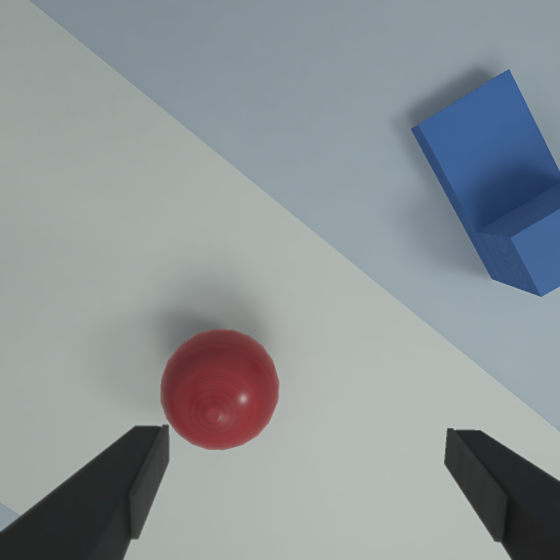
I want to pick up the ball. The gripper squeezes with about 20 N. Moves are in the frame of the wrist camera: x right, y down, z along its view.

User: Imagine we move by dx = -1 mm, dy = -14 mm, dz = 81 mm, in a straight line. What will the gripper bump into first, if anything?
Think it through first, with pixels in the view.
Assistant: Path of the gripper's tip: (308, 443) to (293, 345)
Height above the table: 112 mm to 30 mm
After 68 mm, a finger hits the ball at (205, 364).
Answer: The ball
